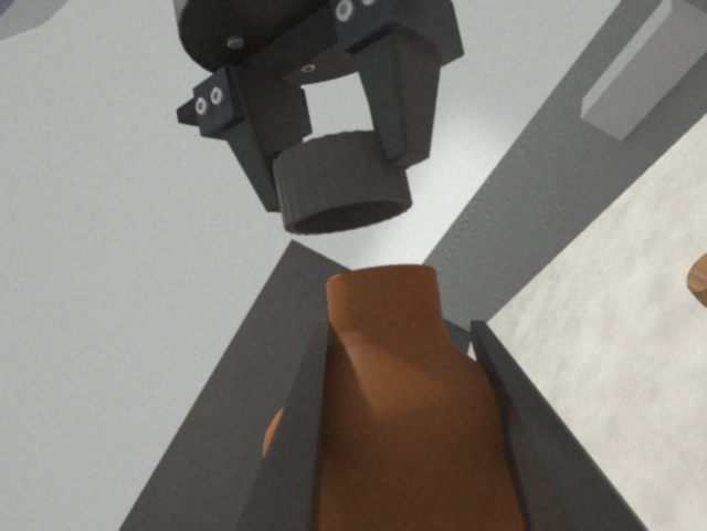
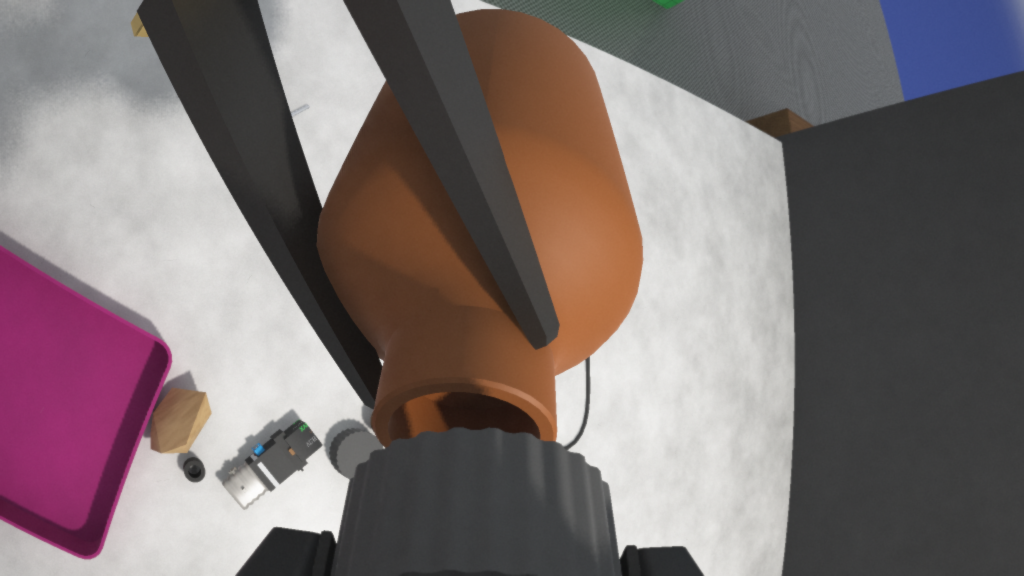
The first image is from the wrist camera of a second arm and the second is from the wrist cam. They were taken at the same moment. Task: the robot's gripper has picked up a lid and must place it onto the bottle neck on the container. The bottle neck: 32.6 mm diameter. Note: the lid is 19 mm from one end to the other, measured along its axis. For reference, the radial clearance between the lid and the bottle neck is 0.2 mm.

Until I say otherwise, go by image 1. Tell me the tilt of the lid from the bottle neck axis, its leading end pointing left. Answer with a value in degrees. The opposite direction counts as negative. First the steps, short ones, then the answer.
Leading end at (348, 218)
10 mm back along its center line: (342, 185)
If it were straight, that would be at (345, 185)
The difference has a component of 2.9 px left
At about 3.37 px/mm, that's 2.9 / 3.37 = 0.9 mm
Its rear end leans asin(0.9 / 10) = 5° that way, so its leading end points right
Final answer: -5
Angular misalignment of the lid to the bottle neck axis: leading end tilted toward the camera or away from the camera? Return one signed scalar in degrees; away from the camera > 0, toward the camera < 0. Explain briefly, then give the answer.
Leading end at (348, 218)
10 mm back along its center line: (342, 185)
If it were straight, that would be at (345, 185)
The difference has a component of 0.9 px toward the camera
At about 1.17 px/mm, that's 0.9 / 1.17 = 0.8 mm
Its rear end leans asin(0.8 / 10) = 5° that way, so its leading end points away from the camera
Final answer: +5
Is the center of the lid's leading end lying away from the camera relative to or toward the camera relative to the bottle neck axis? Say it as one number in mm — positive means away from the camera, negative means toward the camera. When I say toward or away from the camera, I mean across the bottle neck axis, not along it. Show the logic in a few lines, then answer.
Image 1: leading end at (348, 218), bottle neck at (381, 276)
Image 2: leading end at (479, 510), bottle neck at (463, 437)
Let g be the gap along the axis, d the offset away from image 1's camera, and s the offset to the right in image 1
s ≈ -7.5 mm
In image 1 it looks 18.0 mm out along the axis: 0.98 g - 0.18 d = 18.0
In image 2 it looks 3.0 mm across the axis (right is positive): 0.65 d - 0.76 s = 3.0
Solving: g = 17.6 mm, d = -4.2 mm
Final answer: -4.2
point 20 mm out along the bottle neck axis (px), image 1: (373, 211)
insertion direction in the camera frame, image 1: [0.10, 0.97, -0.21]
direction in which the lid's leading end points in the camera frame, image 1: [0.19, 0.97, -0.13]
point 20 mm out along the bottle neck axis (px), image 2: (455, 543)
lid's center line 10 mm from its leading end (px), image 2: (477, 570)
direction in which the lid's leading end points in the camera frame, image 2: [-0.01, -0.59, 0.81]
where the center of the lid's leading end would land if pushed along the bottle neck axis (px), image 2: (484, 413)
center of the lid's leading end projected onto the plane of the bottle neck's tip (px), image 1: (355, 276)
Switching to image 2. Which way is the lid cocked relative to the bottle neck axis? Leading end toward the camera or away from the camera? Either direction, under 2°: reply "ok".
away
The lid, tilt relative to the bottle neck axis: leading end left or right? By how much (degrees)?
left, 1°
